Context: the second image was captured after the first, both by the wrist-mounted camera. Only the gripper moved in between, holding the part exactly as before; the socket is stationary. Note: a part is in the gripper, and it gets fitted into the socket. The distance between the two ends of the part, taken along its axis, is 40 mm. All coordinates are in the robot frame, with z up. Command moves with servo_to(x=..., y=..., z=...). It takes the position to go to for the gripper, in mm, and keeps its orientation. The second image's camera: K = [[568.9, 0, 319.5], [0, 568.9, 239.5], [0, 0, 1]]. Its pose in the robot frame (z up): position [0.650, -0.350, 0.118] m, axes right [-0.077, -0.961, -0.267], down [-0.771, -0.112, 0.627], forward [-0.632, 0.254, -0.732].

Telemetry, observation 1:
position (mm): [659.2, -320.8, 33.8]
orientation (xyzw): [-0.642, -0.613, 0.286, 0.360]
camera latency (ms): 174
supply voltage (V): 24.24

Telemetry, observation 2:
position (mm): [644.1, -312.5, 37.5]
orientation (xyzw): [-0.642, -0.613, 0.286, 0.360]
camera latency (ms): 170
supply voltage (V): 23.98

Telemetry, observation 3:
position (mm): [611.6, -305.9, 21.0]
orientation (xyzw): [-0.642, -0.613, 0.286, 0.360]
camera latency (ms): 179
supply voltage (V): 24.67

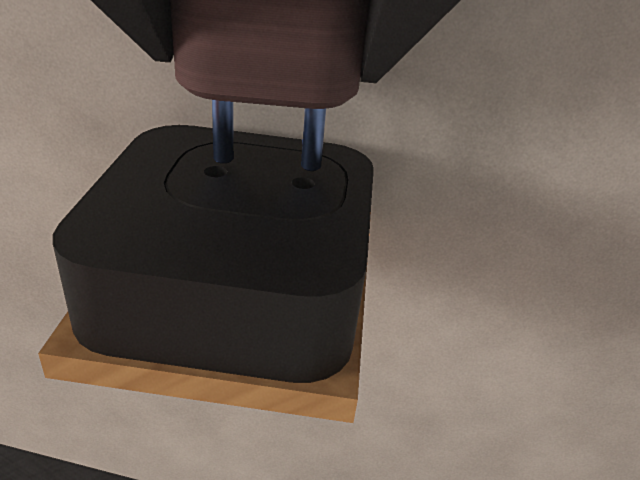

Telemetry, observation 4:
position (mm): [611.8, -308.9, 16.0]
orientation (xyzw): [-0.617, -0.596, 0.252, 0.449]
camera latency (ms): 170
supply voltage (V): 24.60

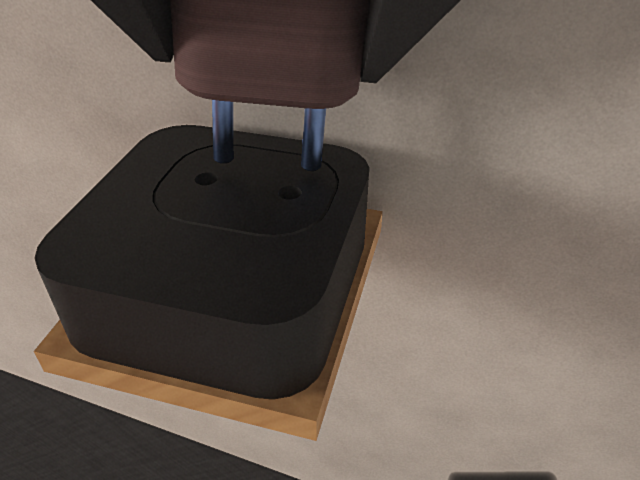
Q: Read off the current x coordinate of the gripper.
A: 611.8 mm
